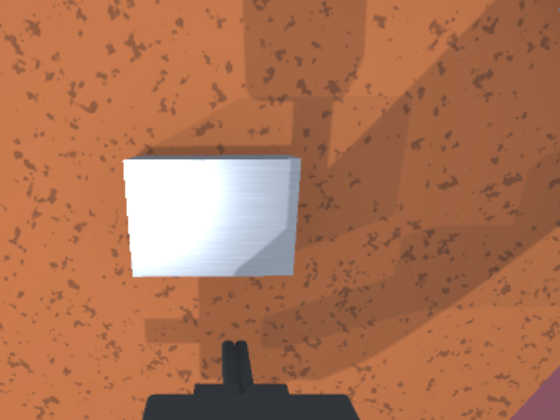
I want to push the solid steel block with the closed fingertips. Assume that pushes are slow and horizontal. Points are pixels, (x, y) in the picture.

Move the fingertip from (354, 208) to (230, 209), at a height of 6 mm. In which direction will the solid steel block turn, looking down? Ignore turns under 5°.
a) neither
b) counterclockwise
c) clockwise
a
